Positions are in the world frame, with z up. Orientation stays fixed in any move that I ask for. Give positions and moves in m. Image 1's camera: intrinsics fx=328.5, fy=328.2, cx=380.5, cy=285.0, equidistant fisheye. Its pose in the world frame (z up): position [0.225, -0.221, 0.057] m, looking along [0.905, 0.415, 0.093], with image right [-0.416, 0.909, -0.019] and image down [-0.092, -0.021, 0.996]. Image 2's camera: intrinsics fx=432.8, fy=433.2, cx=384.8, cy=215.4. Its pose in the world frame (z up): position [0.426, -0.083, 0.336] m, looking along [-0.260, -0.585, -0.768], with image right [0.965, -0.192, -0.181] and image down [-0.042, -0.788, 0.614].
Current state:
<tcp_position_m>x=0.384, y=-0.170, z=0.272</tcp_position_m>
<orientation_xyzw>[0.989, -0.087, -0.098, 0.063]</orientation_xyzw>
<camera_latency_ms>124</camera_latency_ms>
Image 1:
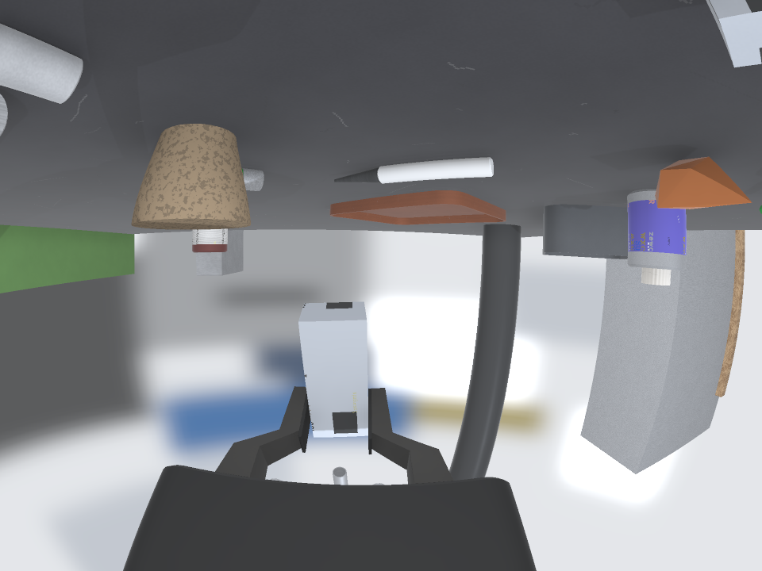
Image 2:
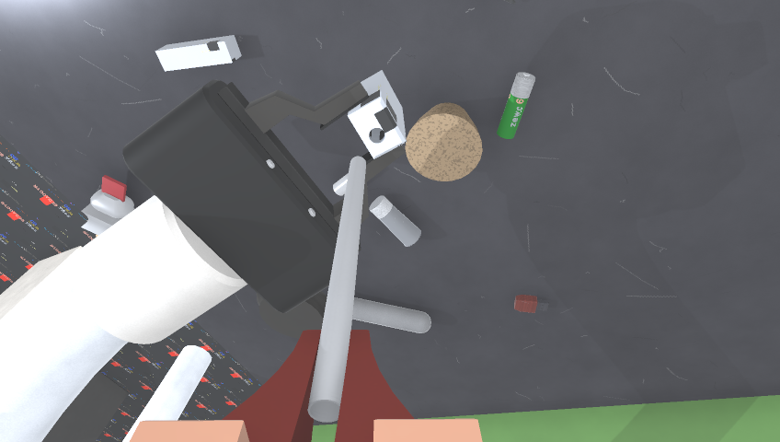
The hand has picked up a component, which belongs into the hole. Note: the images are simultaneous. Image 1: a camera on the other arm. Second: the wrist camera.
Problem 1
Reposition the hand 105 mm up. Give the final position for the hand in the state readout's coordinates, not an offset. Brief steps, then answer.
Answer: Now at x=0.384, y=-0.170, z=0.272
Move by x=0.000, y=0.000, z=0.105
x: 0.384 + 0.000 = 0.384
y: -0.170 + 0.000 = -0.170
z: 0.272 + 0.105 = 0.377
Answer: x=0.384, y=-0.170, z=0.377
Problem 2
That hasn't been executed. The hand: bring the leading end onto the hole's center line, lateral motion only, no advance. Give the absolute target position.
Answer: x=0.393, y=-0.167, z=0.270
